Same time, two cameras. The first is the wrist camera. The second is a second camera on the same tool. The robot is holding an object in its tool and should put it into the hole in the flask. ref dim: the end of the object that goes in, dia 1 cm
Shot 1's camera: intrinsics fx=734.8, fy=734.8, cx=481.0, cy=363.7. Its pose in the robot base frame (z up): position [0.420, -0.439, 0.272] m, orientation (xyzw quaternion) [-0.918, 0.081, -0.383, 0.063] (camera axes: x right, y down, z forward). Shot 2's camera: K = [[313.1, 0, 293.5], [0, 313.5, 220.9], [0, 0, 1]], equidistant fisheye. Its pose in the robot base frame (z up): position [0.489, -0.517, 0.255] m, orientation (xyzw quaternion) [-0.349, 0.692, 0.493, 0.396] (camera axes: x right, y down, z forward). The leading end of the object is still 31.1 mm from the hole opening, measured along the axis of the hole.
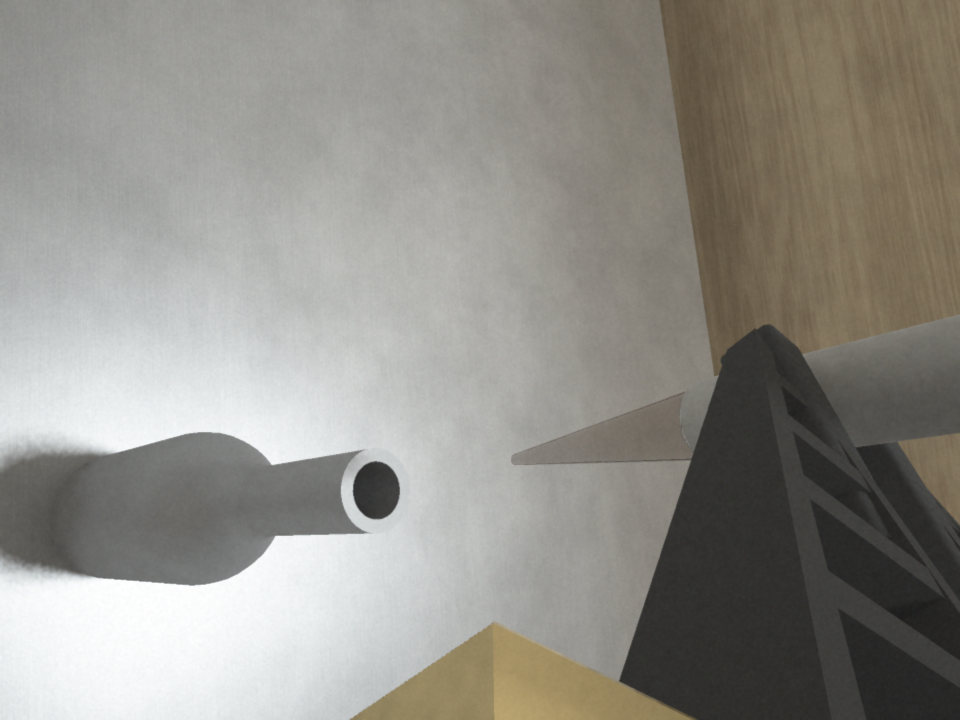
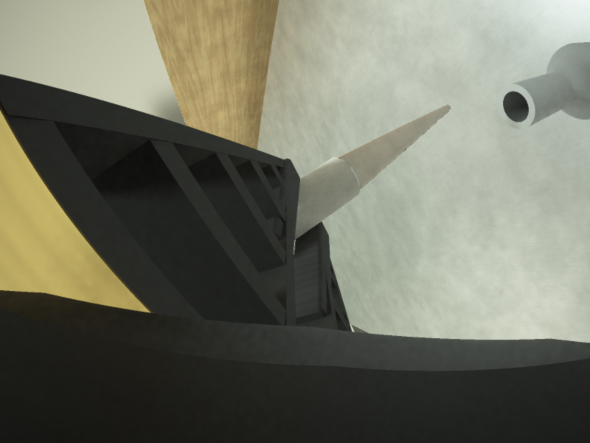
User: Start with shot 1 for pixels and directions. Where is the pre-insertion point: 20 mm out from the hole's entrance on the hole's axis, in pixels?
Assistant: (442, 483)

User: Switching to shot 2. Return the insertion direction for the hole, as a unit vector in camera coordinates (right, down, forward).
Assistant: [0.89, -0.41, 0.20]

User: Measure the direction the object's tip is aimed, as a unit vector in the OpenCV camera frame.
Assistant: [0.81, -0.56, 0.17]

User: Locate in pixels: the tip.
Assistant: (448, 107)

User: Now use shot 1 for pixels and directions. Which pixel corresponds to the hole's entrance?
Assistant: (376, 490)

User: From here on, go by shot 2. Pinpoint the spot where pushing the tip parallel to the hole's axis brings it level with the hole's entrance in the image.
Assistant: (499, 90)

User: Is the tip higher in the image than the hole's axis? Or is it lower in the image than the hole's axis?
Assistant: higher

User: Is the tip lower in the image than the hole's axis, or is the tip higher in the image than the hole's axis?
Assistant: higher

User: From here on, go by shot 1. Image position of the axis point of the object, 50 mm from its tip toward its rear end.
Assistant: (752, 414)

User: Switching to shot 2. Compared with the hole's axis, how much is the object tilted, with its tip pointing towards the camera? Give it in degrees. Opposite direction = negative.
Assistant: 0

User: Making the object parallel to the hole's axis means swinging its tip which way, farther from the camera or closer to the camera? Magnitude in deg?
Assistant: 0°

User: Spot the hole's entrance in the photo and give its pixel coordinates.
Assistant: (515, 106)

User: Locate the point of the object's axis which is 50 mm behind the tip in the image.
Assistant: (324, 190)

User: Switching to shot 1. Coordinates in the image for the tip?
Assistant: (515, 459)

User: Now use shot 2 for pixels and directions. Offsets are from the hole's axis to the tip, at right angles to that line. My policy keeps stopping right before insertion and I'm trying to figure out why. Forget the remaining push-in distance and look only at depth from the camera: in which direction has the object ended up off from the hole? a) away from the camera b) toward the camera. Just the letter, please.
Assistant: a

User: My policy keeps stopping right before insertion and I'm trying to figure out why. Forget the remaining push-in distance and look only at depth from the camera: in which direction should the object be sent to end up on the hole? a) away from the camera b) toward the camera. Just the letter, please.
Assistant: b

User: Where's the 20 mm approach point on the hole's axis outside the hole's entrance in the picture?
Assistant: (486, 118)

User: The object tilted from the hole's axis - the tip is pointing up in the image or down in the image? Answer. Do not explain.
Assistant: up

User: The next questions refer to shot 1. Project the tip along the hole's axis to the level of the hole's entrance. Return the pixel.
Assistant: (407, 472)

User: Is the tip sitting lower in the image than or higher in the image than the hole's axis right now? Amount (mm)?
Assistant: higher, 3 mm

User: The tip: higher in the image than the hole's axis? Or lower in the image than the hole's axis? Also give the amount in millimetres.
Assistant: higher, 3 mm
